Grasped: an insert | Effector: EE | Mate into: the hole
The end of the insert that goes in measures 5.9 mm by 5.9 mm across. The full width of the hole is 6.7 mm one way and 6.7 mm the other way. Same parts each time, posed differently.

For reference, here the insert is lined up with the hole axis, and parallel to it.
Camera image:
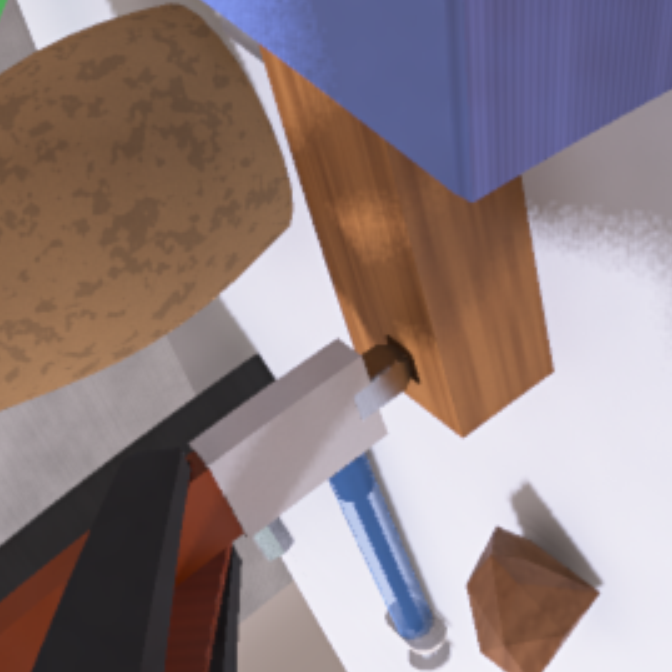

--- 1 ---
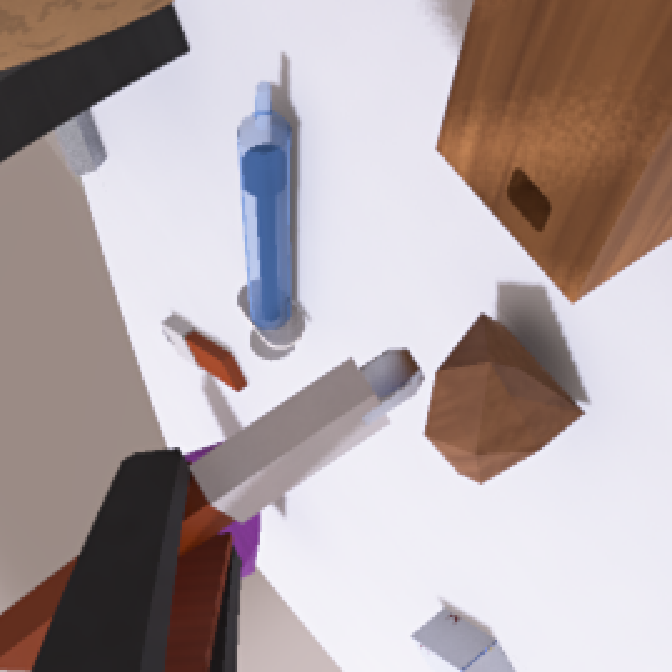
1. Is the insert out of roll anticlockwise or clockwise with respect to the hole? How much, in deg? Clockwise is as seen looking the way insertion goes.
Anticlockwise, 1.1°
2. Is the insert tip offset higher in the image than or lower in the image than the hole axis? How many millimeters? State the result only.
Lower, 9.1 mm
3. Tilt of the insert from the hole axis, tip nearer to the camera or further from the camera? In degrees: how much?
Nearer, 15.6°
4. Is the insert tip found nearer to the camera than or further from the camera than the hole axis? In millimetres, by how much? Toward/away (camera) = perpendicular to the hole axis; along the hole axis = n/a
Further, 25.3 mm
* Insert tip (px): [416, 362]

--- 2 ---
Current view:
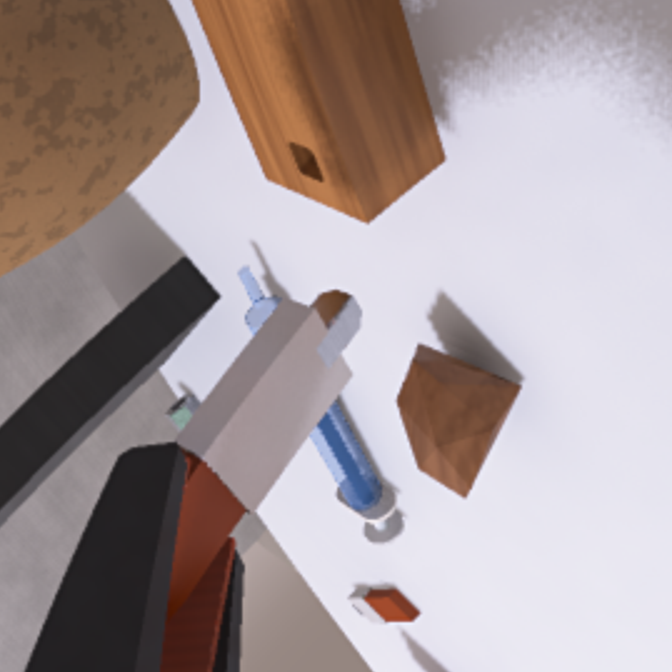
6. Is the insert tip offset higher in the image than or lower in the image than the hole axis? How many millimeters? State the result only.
Lower, 19.7 mm
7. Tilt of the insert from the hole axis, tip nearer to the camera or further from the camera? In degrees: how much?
Further, 2.8°
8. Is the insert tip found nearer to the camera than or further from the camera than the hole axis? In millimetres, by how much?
Nearer, 12.3 mm
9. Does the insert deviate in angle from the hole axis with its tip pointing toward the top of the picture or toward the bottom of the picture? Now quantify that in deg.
Up, 9.1°
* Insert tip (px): [348, 300]
